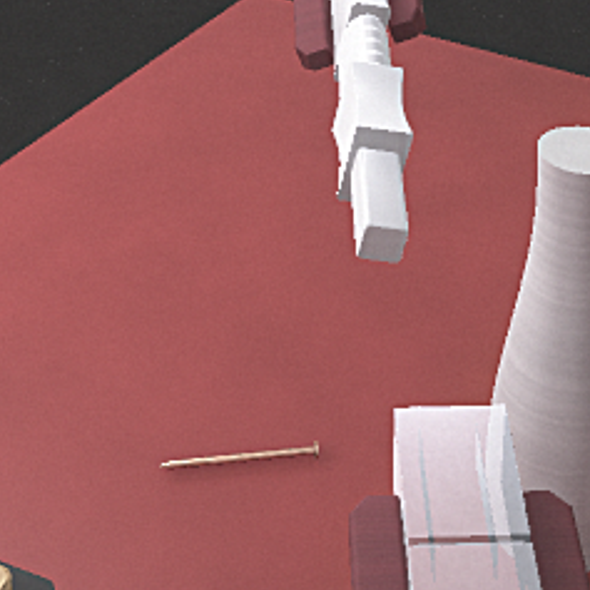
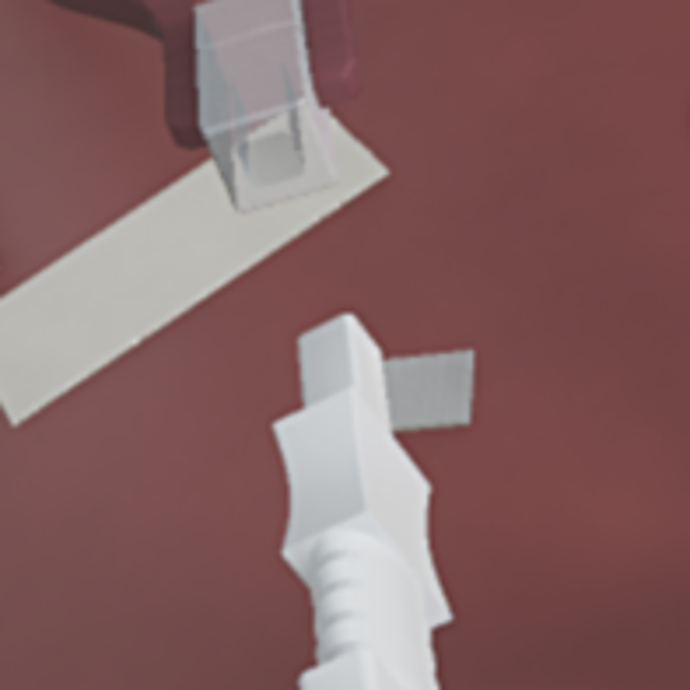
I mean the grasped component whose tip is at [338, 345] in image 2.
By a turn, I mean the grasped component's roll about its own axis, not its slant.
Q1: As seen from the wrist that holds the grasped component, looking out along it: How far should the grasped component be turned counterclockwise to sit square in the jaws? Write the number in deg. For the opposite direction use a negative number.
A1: -31.8

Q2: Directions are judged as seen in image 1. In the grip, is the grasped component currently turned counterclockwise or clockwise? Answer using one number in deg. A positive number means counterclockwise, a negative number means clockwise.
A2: -31.8

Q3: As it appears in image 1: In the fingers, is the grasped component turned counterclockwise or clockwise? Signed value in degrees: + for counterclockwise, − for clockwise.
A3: -31.8

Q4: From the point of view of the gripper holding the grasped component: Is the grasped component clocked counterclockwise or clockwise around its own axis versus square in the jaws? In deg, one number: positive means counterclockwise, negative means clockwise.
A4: 31.8
